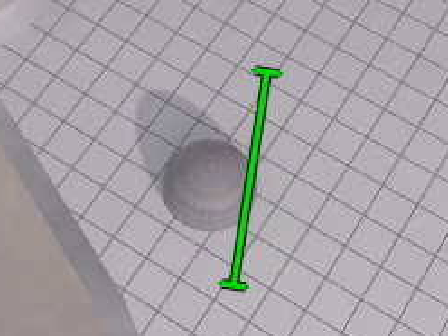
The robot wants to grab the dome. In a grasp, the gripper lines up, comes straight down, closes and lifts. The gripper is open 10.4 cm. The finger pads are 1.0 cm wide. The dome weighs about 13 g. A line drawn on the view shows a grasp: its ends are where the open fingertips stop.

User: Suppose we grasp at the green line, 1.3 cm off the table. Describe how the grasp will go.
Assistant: It slips out as the fingers close.
